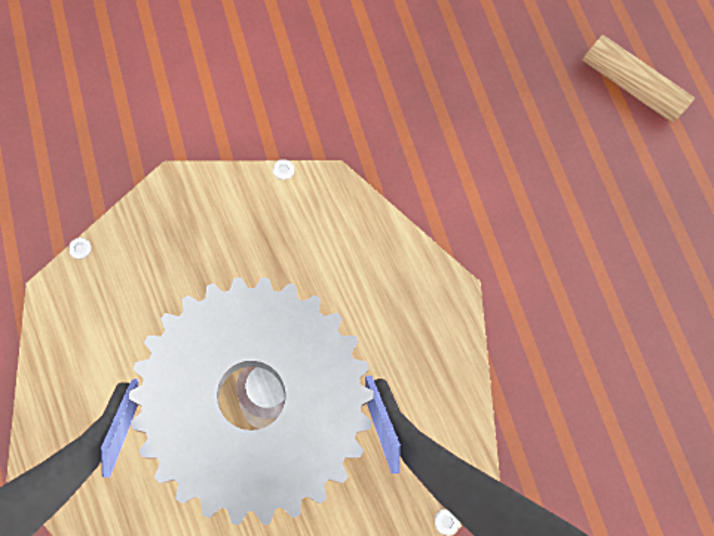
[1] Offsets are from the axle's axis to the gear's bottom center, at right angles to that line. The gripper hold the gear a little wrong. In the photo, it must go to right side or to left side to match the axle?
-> Right side
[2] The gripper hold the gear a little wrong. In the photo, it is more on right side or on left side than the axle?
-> Left side
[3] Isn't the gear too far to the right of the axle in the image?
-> No
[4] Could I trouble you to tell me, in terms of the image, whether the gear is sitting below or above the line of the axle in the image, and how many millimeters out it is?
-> Below, 2.8 mm
